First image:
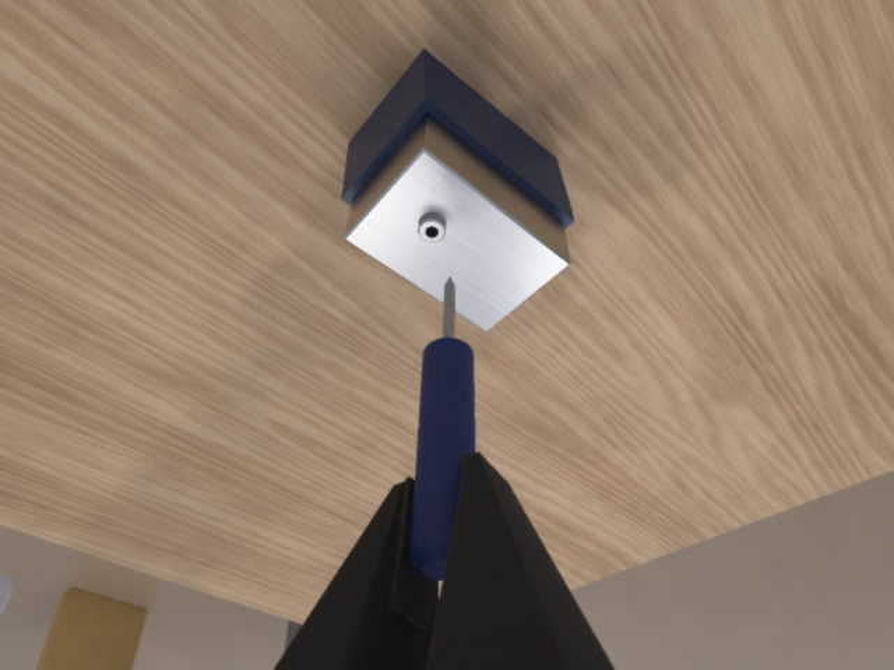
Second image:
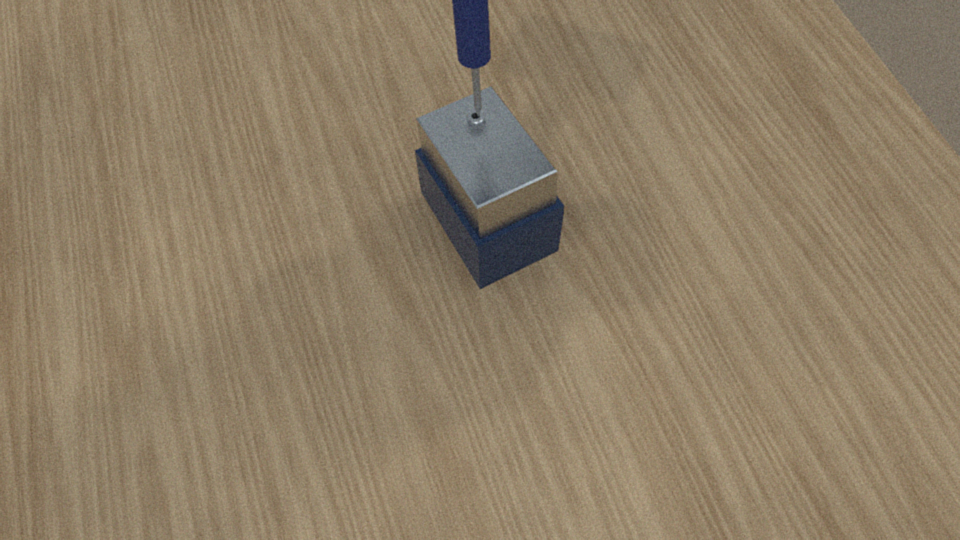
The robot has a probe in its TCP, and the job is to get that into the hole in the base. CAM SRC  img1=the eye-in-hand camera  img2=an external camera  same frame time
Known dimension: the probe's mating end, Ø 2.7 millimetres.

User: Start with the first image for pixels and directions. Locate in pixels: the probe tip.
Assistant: [449, 276]

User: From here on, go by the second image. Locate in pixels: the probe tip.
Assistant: [478, 115]

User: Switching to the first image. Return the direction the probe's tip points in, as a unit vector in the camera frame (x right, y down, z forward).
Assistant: [0.01, -0.69, 0.73]

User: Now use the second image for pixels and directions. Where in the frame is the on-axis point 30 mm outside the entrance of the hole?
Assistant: [470, 53]

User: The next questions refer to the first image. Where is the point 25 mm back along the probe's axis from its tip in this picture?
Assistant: [448, 348]

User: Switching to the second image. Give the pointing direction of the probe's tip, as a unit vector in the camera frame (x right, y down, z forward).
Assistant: [0.05, 0.53, 0.85]

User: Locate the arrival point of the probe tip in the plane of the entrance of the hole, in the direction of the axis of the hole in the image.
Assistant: [480, 132]

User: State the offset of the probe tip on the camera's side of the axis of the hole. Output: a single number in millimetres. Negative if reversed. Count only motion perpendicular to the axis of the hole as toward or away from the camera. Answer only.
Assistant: 8.3

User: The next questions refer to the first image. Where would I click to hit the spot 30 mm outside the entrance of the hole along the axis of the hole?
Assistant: [426, 312]

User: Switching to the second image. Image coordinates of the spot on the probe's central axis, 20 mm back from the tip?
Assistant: [475, 73]

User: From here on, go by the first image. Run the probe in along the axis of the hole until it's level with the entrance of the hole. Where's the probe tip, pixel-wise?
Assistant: [450, 255]

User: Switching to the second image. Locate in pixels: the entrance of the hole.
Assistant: [475, 115]

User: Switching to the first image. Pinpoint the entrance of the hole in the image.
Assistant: [431, 232]

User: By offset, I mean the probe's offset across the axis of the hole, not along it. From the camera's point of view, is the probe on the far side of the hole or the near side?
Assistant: The far side

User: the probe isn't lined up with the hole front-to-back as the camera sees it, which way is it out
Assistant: back, away from the camera

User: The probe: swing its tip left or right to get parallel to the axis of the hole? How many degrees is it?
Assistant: 0°
